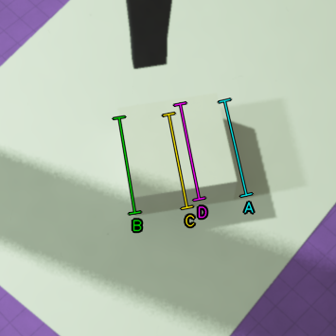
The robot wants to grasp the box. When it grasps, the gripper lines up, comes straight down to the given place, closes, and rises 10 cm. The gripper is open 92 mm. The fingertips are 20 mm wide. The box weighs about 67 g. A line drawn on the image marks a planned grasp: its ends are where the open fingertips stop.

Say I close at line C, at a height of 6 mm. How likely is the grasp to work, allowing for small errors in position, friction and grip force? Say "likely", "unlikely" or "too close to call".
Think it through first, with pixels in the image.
Open fingertips: (168, 114) and (187, 207)
Way in: clear.
The fingers overlap it by 31 mm from their tips.
Width at the pads: 84 mm
Once gripped, the pads press on it head-on.
Weight: about 67 g
Center of mass: (175, 154), 2 mm horizontally from the middle of where it's gripped
The pads can hold that.
Answer: likely
